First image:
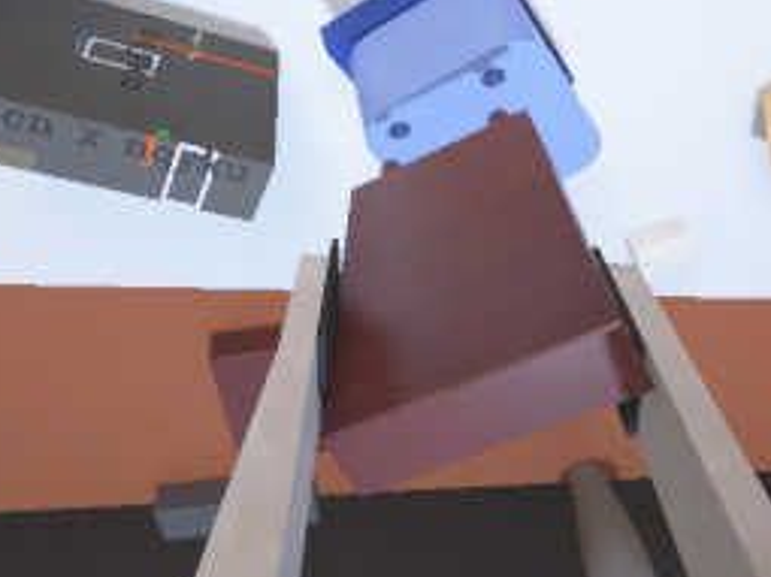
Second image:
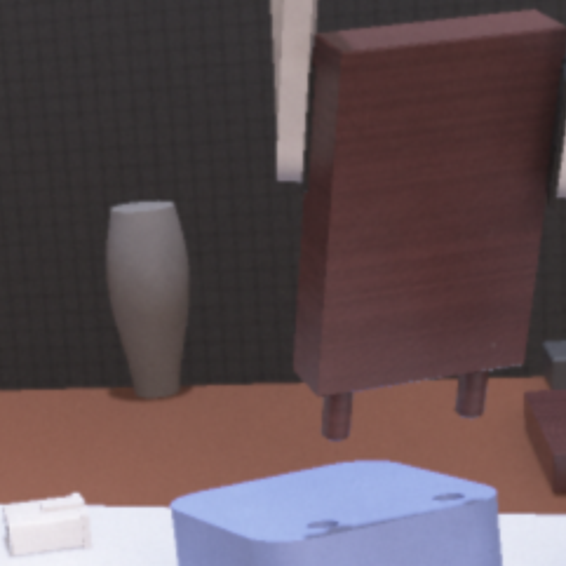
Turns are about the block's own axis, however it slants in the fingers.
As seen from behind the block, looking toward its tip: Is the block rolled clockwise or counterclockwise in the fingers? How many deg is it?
28° counterclockwise
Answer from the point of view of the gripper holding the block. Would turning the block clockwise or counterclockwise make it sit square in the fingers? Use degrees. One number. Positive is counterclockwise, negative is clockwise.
-28
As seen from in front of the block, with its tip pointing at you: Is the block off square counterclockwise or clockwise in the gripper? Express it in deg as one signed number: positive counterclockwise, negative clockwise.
-28
